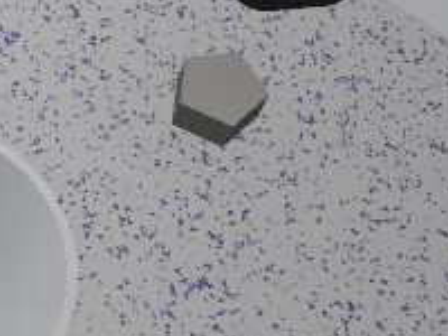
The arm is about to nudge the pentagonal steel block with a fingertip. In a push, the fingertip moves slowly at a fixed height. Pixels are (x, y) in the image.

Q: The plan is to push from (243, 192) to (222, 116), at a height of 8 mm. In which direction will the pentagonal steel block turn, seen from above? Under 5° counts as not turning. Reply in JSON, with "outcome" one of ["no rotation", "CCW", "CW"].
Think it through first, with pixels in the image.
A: In the image, it goes mostly up.
The center of mass is at (216, 97).
The push's line passes through the center of mass.
Pushing up, through the center of mass, slides it with almost no turn.
Answer: {"outcome": "no rotation"}
